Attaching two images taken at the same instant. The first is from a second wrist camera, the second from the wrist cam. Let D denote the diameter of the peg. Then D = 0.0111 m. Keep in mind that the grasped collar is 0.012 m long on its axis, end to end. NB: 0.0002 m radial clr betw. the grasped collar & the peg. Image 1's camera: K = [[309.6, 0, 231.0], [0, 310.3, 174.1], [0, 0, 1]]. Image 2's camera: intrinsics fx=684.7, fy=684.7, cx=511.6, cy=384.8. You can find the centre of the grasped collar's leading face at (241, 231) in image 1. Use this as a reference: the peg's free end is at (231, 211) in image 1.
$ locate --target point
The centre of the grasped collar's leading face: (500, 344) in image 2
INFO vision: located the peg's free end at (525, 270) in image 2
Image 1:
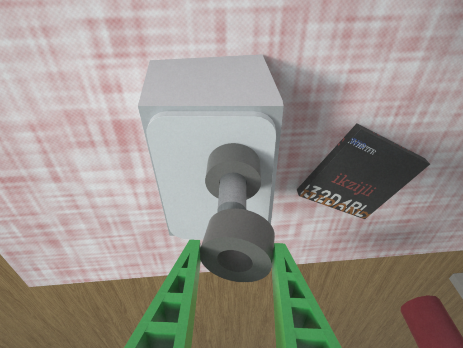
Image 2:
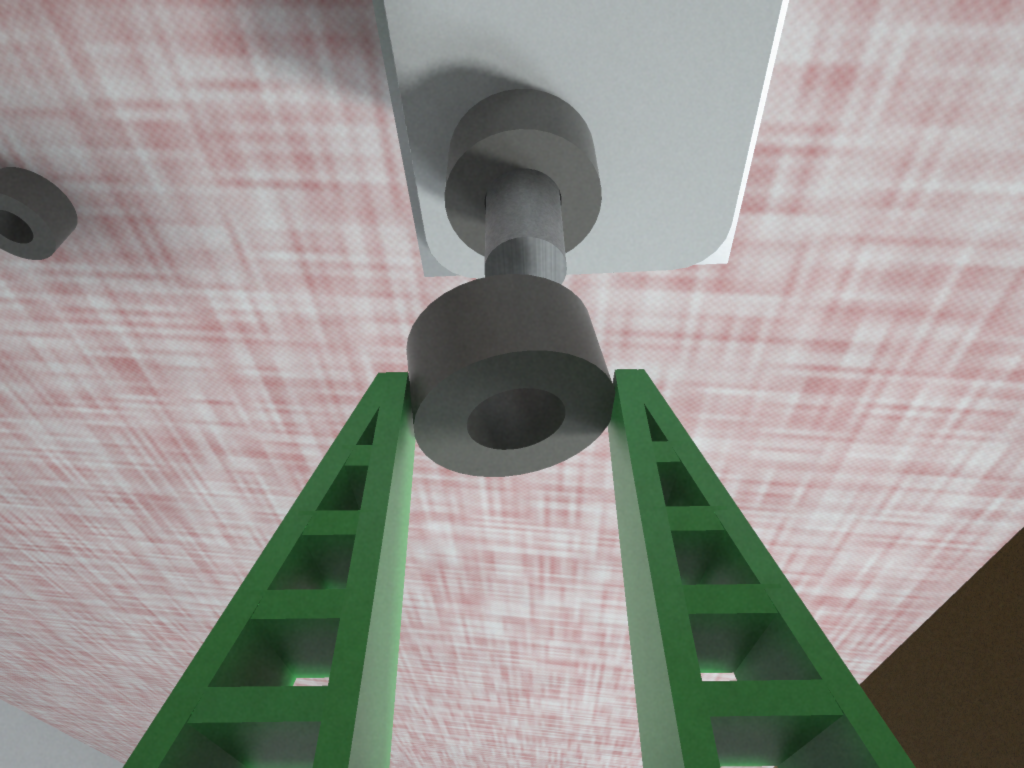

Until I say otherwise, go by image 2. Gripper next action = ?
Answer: Tilt the grasped collar's tail end 9 degrees to the left, pivoting on its leading end. Move the grasped collar 3.5 mm to the right and 2.5 mm nearer to the camera. Then guide it straight on.
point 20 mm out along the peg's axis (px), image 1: (230, 256)
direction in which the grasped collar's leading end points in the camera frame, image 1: [0.19, -0.63, 0.75]
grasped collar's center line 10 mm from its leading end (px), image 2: (513, 405)
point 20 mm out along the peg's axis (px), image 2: (529, 381)
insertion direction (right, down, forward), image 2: [-0.01, -0.75, 0.66]
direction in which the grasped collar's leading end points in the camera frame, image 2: [-0.17, -0.76, 0.63]
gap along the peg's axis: 11.4 mm
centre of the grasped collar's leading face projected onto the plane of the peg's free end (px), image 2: (500, 285)
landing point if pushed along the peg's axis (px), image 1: (241, 207)
